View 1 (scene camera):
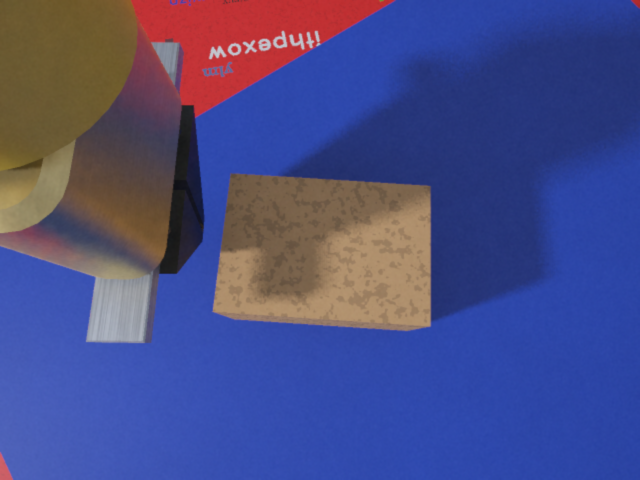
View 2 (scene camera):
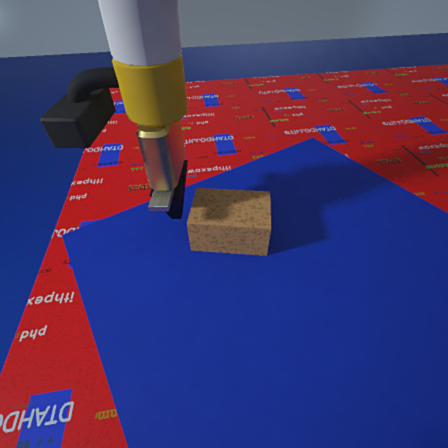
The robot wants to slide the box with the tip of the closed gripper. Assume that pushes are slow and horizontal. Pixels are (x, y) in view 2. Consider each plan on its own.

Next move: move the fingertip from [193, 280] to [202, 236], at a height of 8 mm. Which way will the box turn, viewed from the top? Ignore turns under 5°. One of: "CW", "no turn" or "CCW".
CW

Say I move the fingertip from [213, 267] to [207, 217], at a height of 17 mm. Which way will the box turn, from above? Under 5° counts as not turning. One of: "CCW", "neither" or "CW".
CW
